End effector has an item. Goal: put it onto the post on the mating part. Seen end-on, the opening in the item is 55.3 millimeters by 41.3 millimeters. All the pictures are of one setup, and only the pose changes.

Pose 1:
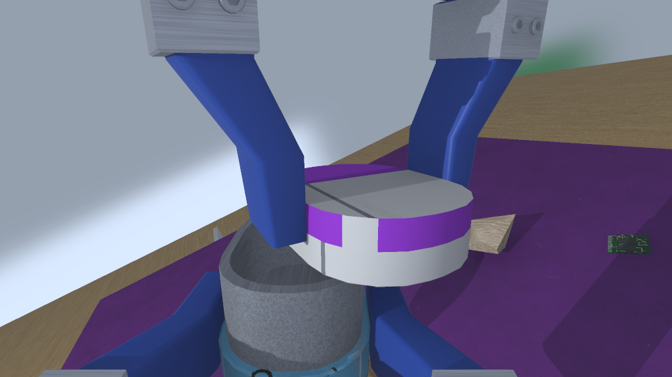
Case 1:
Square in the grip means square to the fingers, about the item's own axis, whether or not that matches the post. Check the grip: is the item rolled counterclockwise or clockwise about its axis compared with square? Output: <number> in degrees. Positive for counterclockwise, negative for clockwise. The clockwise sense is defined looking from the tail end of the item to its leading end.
0.0
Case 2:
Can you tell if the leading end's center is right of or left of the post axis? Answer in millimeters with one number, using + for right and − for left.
21
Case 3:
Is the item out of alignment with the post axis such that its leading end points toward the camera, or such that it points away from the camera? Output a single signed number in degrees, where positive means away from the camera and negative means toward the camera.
-3.0
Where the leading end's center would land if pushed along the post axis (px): (365, 240)

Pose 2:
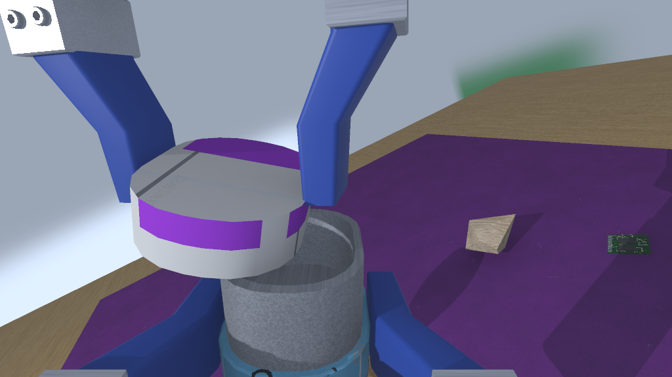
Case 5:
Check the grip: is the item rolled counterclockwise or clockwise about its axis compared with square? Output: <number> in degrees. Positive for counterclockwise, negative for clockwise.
8.3
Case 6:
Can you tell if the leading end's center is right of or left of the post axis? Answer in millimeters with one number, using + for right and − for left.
-18
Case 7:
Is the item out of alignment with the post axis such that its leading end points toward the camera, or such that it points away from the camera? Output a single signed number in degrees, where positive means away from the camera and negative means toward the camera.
7.9
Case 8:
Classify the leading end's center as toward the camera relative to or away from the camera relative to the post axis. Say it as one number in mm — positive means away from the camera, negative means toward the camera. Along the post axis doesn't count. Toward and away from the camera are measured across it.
10
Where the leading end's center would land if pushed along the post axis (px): (234, 232)

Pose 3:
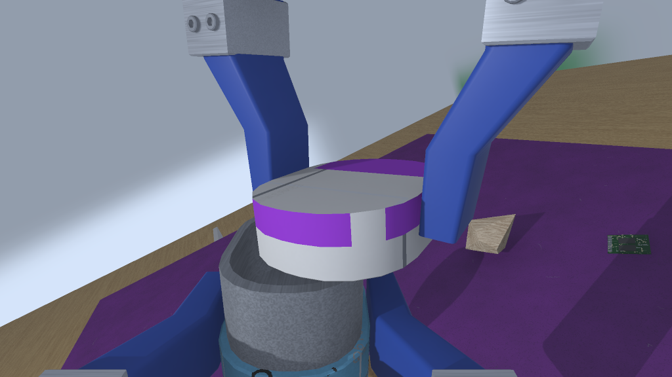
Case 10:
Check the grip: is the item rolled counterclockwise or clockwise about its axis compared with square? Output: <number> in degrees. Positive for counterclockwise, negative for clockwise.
0.0
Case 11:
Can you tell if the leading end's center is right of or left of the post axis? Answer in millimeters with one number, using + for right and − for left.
18
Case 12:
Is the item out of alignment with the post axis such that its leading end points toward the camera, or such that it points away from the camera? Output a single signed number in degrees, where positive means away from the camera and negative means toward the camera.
-2.7
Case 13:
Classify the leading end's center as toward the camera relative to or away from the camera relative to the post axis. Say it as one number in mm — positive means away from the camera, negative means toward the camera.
0
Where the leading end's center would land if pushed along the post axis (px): (354, 239)

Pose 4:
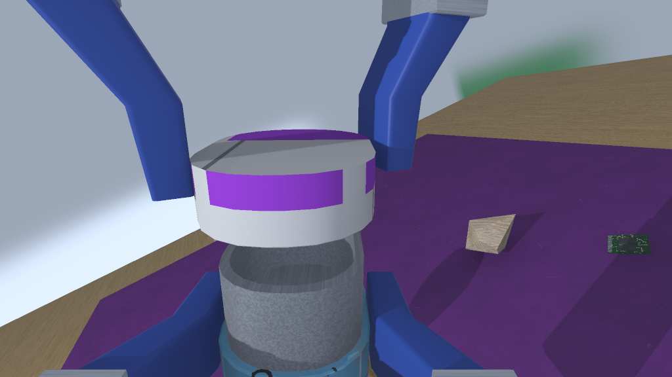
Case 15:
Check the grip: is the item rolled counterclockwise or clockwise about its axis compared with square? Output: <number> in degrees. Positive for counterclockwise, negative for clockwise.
-24.1
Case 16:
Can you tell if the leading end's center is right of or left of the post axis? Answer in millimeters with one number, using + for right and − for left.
-1
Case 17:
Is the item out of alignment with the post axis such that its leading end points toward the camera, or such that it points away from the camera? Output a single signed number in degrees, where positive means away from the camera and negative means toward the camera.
-0.1
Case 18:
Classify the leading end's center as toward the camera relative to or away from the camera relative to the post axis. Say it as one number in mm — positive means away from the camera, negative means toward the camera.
1
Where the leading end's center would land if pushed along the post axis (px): (294, 240)

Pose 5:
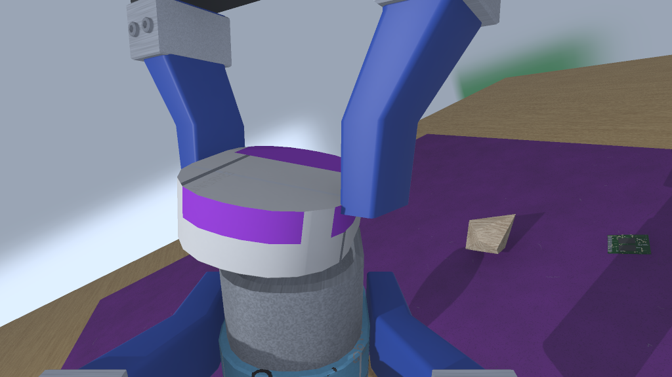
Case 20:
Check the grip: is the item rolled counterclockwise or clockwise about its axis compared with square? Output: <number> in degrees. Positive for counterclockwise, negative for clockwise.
21.6
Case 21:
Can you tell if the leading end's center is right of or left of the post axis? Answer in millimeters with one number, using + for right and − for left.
-5
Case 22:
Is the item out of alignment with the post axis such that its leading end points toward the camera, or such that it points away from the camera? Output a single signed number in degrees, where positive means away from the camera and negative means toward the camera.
1.6
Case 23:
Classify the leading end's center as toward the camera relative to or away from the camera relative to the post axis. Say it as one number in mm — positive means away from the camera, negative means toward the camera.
1
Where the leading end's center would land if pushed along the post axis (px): (280, 239)

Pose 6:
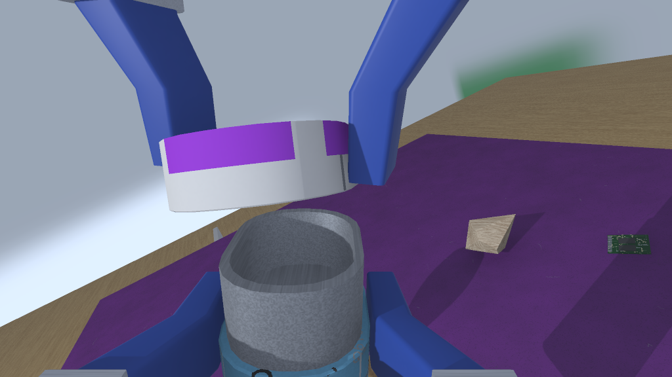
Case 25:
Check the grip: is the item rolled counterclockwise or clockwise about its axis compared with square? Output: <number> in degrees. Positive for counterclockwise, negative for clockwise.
6.6
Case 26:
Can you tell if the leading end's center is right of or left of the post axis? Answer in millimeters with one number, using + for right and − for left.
-5
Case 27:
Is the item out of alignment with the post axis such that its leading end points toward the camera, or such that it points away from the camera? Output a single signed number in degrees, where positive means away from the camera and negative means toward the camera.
-14.5
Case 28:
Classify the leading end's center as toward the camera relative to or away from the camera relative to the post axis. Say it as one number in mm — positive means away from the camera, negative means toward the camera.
-1
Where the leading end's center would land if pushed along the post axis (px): (279, 243)

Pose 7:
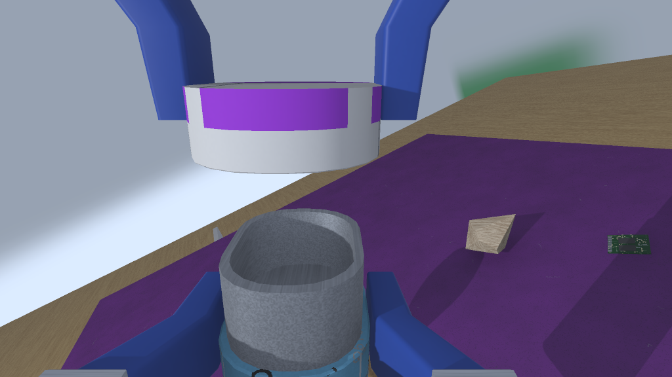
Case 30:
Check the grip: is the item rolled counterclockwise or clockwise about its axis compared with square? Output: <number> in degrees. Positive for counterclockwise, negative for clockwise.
0.0
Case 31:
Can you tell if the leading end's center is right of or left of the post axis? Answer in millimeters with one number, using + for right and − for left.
0
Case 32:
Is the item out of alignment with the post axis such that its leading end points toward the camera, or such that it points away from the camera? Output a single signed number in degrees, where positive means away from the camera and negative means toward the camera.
0.0
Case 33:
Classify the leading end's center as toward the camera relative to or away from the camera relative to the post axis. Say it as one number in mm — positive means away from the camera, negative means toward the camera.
0
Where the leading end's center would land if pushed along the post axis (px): (296, 240)

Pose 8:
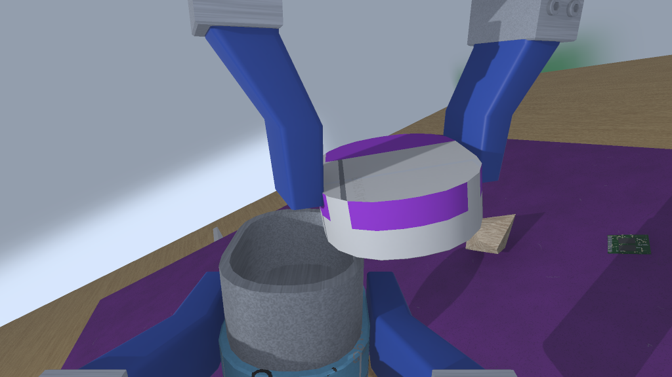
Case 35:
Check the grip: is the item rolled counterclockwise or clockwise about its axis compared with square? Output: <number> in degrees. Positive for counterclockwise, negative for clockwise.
-21.8
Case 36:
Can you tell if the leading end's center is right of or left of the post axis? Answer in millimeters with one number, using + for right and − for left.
30
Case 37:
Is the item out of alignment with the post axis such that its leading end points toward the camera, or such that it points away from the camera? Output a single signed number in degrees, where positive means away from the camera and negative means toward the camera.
3.8
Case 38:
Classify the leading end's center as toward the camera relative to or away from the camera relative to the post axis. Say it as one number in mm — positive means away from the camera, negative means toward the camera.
11
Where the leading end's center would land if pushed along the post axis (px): (394, 227)
